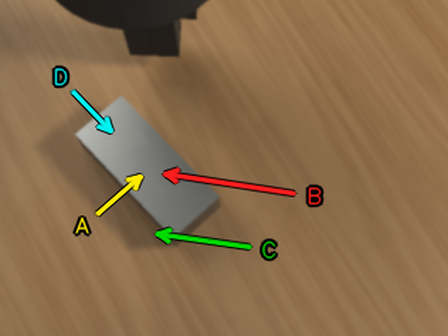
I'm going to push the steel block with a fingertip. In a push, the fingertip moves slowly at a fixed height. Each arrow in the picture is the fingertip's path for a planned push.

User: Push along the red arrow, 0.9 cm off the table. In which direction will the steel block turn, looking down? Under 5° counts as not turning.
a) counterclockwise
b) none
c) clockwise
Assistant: c
